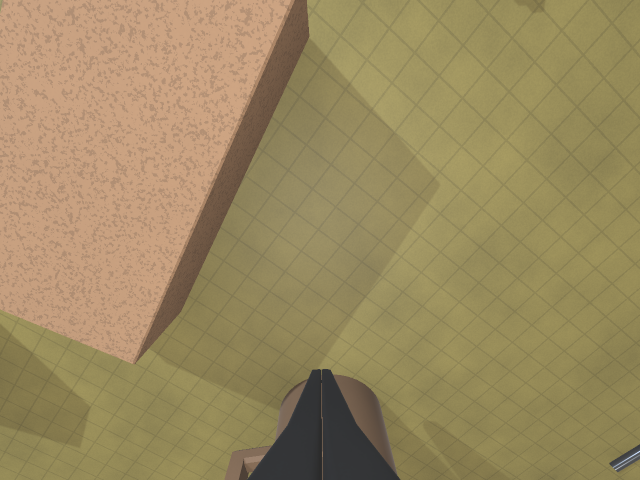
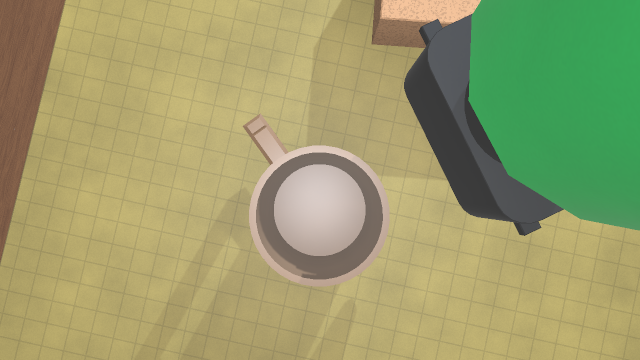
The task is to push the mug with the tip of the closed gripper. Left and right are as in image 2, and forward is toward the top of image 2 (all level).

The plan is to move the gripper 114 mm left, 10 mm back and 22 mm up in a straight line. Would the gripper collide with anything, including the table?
Yes
